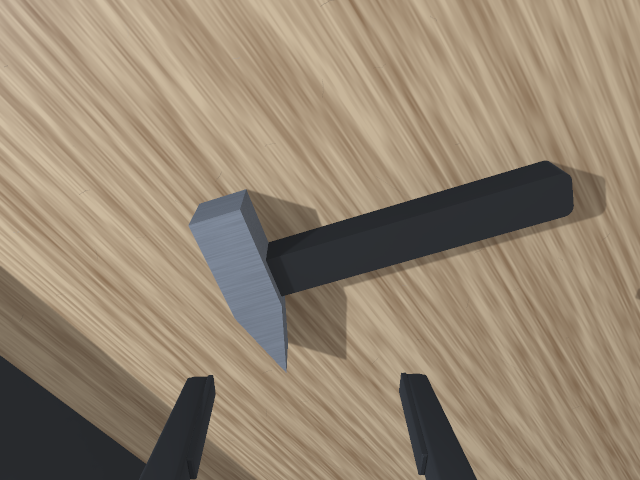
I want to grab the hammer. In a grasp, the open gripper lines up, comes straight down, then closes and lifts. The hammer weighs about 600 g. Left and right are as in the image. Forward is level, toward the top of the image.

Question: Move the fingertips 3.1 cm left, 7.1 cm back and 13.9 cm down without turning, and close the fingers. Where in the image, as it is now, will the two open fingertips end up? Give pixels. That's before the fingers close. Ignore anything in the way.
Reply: (215, 302) and (298, 301)

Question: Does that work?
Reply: Yes

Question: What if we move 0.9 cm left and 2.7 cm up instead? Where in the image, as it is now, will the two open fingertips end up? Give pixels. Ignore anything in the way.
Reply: (152, 477) and (382, 473)

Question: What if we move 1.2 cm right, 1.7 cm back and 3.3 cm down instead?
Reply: (273, 349) and (414, 347)

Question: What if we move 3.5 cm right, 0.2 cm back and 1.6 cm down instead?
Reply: (343, 347) and (505, 345)
